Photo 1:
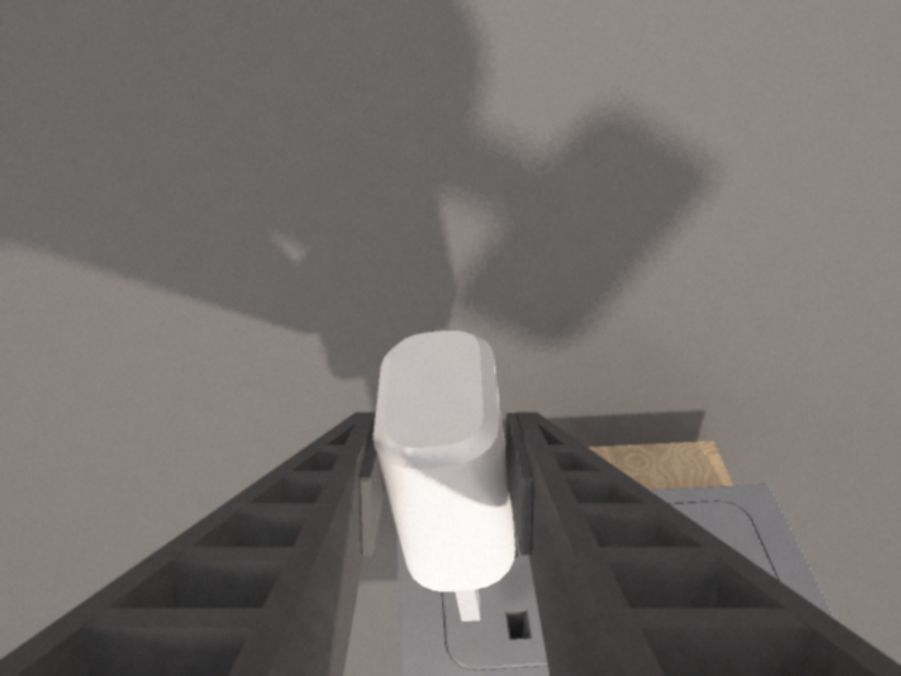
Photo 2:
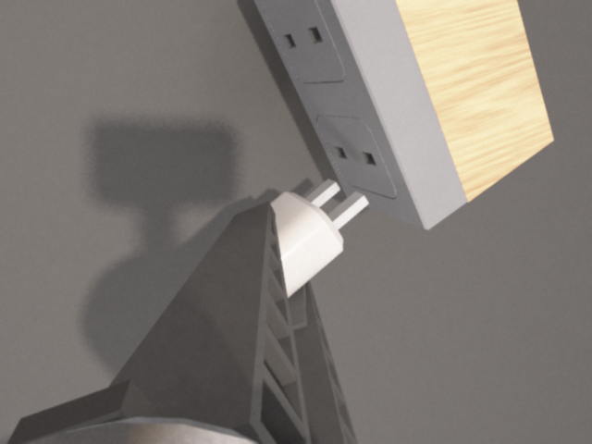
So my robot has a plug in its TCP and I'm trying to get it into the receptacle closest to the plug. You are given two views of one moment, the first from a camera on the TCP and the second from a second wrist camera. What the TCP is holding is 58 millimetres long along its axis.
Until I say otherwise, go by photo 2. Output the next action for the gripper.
Swing the plug's tail end 6° up in the image and 5° towards the camera, pivoting on its leading end. Roll it 4° counterclockwise, as seen from its tail end. Move the plug 10.0 mm up in the image and 3.3 mm towards the camera. Then guide it straight in.
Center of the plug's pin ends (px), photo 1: [469, 567]
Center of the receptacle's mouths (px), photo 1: [511, 582]
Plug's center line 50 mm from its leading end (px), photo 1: [440, 413]
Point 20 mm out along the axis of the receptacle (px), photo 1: [516, 532]
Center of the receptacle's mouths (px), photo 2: [353, 155]
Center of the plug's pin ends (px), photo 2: [348, 189]
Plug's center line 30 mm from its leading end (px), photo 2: [290, 238]
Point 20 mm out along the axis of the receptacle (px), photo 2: [312, 182]
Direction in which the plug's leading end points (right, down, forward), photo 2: [0.76, -0.64, 0.13]
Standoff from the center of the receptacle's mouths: 8.5 mm
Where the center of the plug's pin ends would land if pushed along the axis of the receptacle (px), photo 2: [365, 178]
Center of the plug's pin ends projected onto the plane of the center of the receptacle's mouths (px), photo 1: [469, 588]

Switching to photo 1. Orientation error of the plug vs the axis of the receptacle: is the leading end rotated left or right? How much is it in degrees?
Right, 8°

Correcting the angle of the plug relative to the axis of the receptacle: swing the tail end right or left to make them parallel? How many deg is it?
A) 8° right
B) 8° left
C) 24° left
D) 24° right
A
